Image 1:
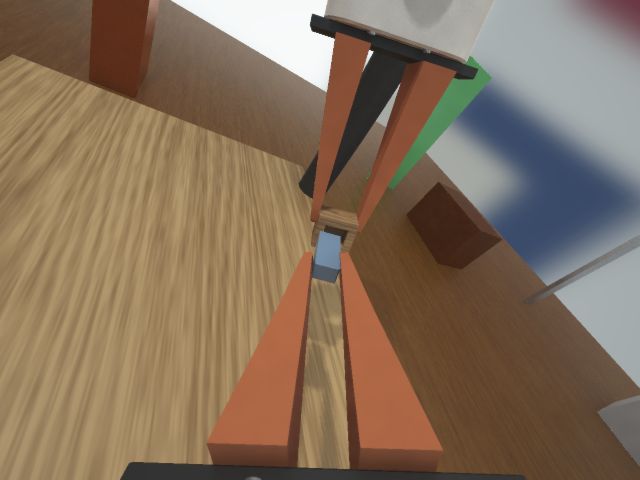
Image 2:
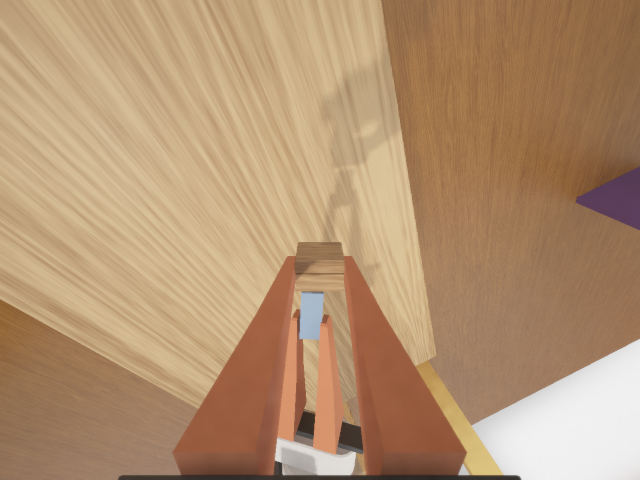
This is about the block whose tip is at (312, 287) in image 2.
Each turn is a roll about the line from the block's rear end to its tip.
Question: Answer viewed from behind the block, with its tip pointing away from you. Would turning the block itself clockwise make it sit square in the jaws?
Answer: no
